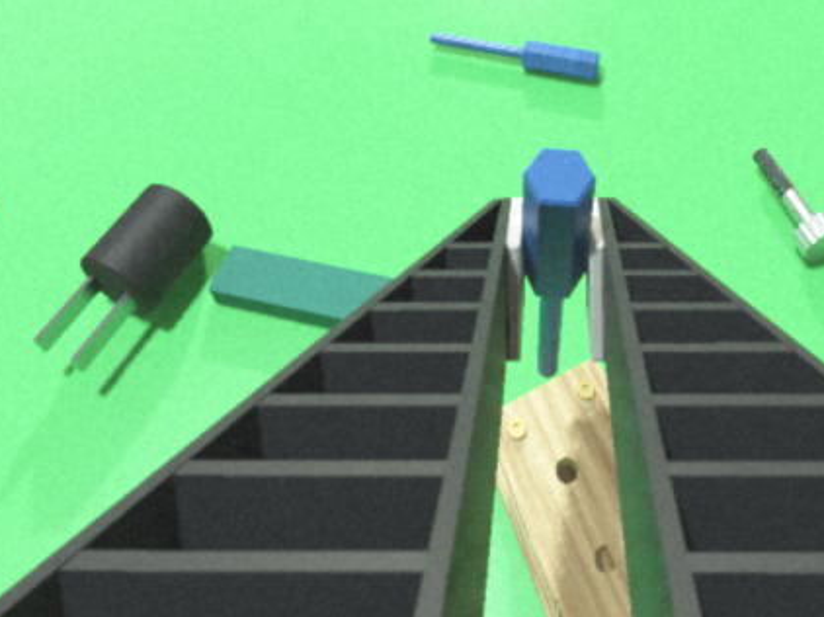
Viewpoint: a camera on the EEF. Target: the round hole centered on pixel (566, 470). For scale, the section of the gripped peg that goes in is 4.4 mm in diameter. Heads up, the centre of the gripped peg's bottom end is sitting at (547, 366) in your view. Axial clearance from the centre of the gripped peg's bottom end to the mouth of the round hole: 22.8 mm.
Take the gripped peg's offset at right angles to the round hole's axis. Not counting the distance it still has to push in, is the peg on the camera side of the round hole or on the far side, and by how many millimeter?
On the far side, 10.2 mm.

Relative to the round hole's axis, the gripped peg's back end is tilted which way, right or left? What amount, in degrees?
Right, 2 deg

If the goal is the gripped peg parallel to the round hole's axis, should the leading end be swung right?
Yes
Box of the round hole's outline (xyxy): [555, 457, 577, 484]
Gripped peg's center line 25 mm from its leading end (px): (551, 304)
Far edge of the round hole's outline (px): (566, 457)
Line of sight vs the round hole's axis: 17 deg
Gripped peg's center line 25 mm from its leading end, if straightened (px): (546, 303)
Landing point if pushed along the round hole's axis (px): (548, 414)
